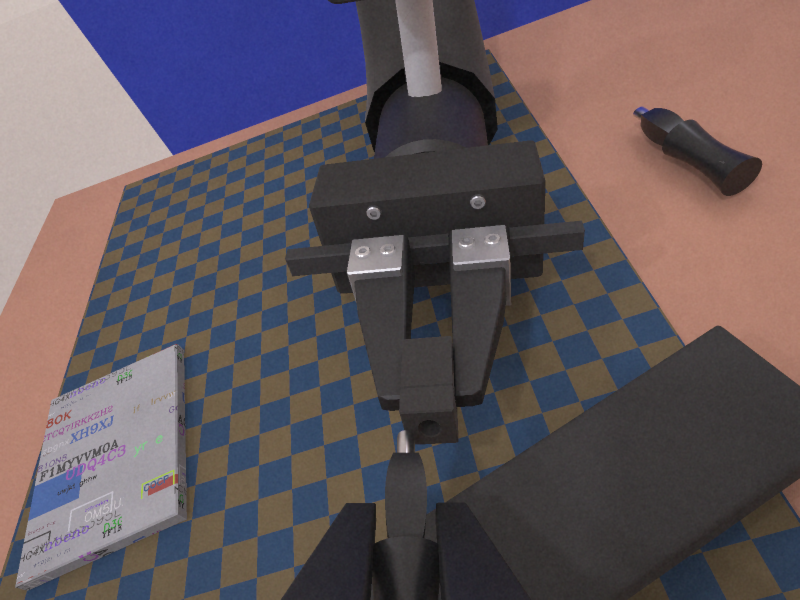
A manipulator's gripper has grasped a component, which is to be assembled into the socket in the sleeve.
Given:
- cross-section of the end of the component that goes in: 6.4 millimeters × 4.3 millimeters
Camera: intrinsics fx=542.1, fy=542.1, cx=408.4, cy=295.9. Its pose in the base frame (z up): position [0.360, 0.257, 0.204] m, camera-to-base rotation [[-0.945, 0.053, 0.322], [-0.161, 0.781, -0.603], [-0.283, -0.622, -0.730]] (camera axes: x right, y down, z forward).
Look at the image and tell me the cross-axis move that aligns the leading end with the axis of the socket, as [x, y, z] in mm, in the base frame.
[-5.9, -0.9, -0.6]

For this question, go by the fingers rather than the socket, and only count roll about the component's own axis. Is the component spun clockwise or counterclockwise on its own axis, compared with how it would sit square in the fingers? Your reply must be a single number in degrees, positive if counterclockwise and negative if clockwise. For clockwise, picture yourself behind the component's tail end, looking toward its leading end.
0.0

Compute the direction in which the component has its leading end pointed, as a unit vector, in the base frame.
[0.19, -0.98, -0.07]

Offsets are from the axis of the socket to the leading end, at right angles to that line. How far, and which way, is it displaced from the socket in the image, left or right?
6 mm left

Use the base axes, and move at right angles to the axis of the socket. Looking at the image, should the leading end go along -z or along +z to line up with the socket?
-z

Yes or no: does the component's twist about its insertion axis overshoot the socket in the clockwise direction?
Yes

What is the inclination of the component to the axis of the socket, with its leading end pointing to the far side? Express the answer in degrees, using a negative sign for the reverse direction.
-0.6
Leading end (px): (405, 436)
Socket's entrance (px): (429, 428)
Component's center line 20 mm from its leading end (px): (405, 516)
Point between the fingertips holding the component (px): (405, 512)
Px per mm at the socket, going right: 4.0
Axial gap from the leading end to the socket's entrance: 2 mm
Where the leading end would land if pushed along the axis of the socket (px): (406, 430)
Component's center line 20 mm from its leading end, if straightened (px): (402, 516)
